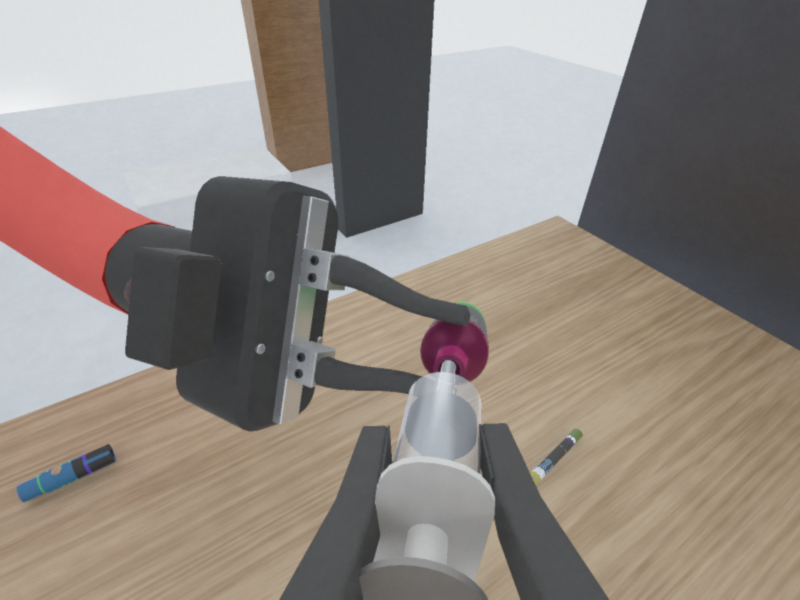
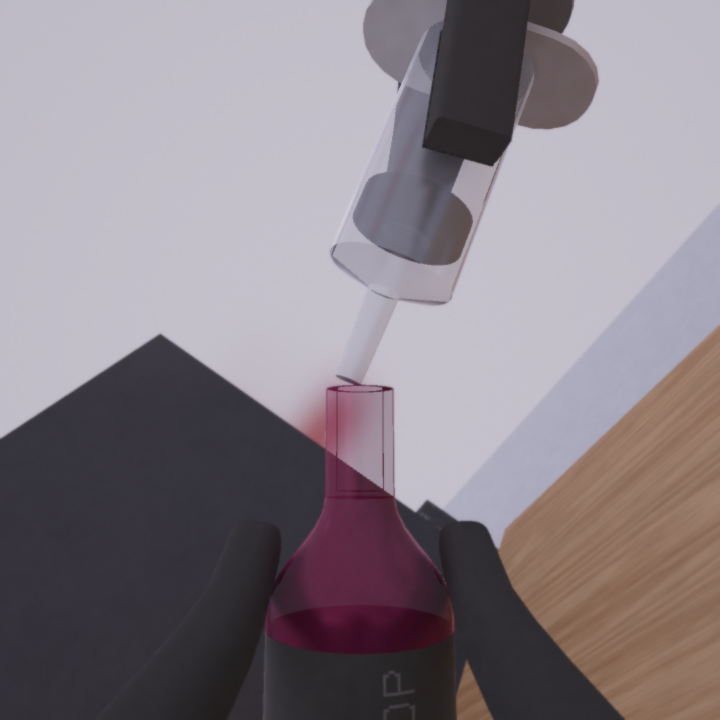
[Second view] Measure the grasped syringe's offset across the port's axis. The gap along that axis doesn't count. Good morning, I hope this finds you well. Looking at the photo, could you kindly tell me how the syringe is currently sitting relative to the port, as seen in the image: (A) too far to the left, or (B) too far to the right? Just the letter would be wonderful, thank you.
A
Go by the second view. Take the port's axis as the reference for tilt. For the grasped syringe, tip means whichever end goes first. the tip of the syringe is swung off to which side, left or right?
left
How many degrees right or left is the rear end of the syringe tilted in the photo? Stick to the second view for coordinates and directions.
21° right.
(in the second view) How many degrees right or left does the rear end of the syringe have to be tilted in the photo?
21° left.
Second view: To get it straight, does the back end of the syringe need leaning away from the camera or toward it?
Toward the camera
